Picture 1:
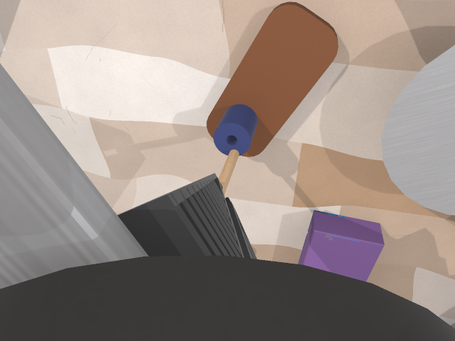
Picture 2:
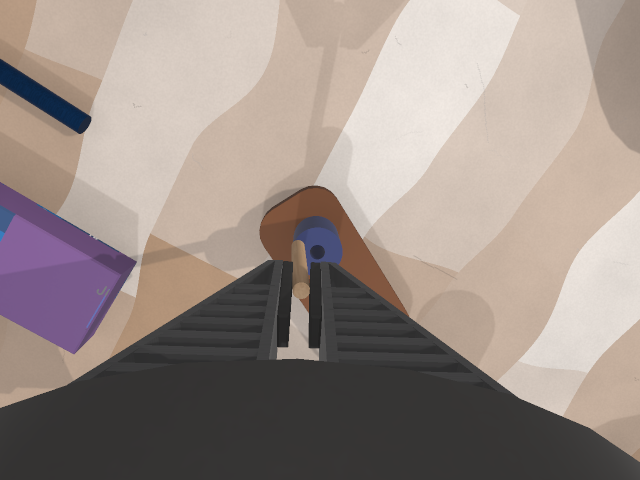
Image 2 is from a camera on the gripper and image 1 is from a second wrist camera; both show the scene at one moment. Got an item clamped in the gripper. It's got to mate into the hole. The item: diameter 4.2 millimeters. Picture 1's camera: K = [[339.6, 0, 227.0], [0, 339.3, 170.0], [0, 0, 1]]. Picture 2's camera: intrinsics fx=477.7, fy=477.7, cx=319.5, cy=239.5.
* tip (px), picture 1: (234, 153)
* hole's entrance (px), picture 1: (231, 140)
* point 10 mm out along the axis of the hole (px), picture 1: (226, 152)
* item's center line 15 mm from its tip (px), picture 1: (227, 171)
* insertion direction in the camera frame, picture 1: [0.22, -0.55, 0.81]
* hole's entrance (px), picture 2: (317, 252)
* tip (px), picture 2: (298, 246)
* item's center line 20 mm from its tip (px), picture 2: (299, 267)
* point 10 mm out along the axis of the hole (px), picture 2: (318, 260)
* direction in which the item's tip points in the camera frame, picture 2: [-0.06, -0.27, 0.96]
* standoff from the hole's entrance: 0.3 mm
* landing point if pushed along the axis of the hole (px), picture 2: (298, 246)
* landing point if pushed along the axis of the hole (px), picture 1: (234, 153)
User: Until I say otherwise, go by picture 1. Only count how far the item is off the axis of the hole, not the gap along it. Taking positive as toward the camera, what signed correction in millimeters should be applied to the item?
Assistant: +5.5 mm
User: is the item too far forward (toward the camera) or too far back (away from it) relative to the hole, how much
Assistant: too far back, 5.5 mm
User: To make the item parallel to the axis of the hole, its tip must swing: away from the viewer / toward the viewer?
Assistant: toward
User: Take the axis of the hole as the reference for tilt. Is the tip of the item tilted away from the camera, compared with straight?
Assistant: Yes
